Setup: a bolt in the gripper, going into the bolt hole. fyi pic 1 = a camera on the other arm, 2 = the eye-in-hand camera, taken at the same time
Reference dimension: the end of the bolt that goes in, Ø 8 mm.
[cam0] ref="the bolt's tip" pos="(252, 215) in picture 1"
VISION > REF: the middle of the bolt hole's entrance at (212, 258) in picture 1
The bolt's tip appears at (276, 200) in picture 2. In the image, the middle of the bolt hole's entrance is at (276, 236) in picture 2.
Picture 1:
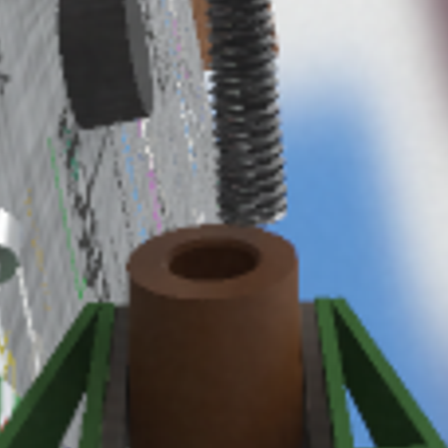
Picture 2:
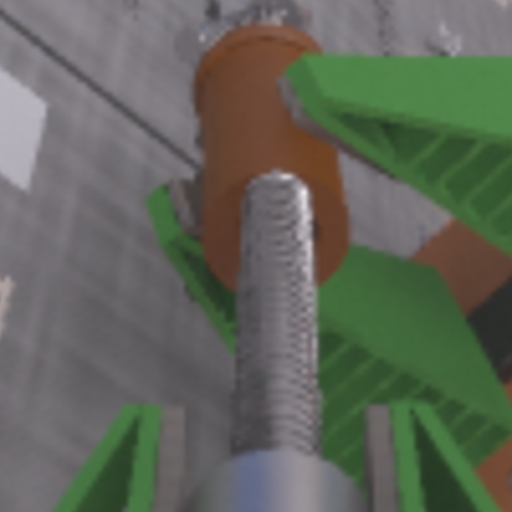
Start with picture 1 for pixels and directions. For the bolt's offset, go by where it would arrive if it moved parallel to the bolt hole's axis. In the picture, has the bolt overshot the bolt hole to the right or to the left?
It has overshot to the right.
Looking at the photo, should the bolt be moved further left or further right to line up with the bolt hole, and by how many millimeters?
Further left, 4.4 mm
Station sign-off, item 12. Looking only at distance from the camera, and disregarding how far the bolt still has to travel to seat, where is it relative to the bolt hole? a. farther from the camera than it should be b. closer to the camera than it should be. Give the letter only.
a
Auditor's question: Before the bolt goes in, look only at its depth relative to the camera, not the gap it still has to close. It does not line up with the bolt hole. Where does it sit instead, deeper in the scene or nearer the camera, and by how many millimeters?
Deeper in the scene, 4.7 mm
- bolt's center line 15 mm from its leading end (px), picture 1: (243, 72)
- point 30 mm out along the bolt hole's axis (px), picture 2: (293, 442)
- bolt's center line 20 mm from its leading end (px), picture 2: (276, 325)
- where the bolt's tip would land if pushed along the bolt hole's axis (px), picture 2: (275, 188)
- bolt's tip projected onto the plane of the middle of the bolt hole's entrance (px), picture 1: (253, 237)
